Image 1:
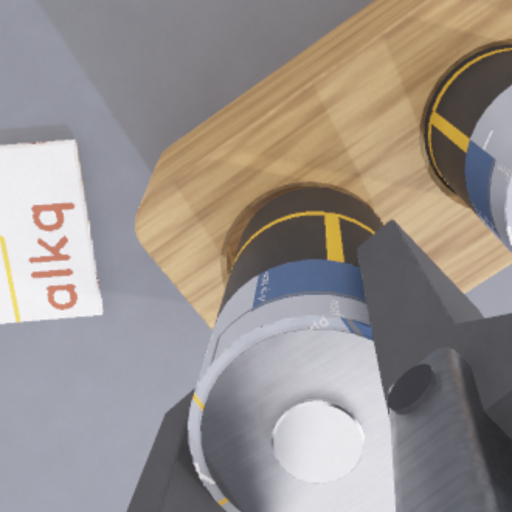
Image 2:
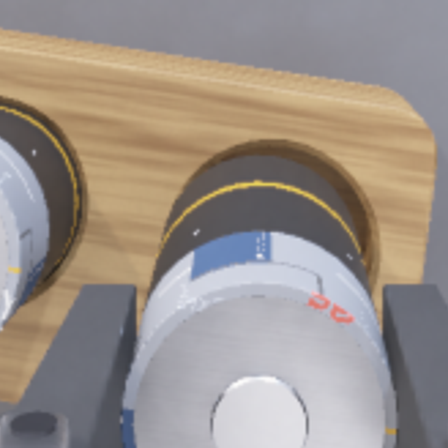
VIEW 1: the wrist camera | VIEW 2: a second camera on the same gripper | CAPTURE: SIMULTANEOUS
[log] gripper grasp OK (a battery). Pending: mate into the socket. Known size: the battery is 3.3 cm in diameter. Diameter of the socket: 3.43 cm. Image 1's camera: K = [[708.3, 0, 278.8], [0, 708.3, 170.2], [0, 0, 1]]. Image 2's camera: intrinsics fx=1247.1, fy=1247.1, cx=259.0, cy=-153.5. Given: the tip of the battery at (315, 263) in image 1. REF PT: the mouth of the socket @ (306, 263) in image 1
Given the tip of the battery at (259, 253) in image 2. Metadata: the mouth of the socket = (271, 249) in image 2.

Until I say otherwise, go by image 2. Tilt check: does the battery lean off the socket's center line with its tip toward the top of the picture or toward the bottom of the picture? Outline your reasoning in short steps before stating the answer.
Tip at (259, 253)
50 mm back along its center line: (259, 381)
If it were straight, that would be at (246, 338)
The difference has a component of 44.1 px toward the bottom of the picture
At about 8.18 px/mm, that's 44.1 / 8.18 = 5.4 mm
Its rear end leans asin(5.4 / 50) = 6° that way, so its tip points toward the top of the picture
So: Up

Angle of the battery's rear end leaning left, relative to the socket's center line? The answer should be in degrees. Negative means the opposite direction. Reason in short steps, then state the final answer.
Tip at (259, 253)
50 mm back along its center line: (259, 381)
If it were straight, that would be at (246, 338)
The difference has a component of 12.5 px right
At about 7.88 px/mm, that's 12.5 / 7.88 = 1.6 mm
Its rear end leans asin(1.6 / 50) = 2° that way, so its tip points left
So: -2

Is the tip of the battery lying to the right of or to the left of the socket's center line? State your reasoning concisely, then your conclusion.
Tip at (259, 253), socket at (271, 249)
Gap along the axis ≈ 2.9 mm
Pushed straight in, it lands at (260, 249)
Its miss has a component of 11.9 px left
Scale that way ≈ 5.91 px/mm
Offset = 11.9 / 5.91 = 2.0 mm
So: Left

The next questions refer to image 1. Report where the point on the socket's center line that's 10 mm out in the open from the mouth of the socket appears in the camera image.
(311, 284)

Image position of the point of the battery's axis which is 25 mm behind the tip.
(316, 314)

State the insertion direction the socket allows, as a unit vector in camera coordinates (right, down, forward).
[-0.05, -0.29, 0.96]

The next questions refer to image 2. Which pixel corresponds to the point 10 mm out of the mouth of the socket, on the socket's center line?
(270, 262)

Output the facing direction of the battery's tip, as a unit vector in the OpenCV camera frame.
[0.00, 0.00, 1.00]

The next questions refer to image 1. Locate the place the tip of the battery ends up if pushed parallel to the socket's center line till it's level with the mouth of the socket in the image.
(313, 257)

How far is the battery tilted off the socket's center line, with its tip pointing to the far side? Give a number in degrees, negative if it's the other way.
4

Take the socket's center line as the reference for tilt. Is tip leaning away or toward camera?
away

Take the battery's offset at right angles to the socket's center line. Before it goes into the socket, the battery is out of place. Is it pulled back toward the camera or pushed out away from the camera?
Pulled back
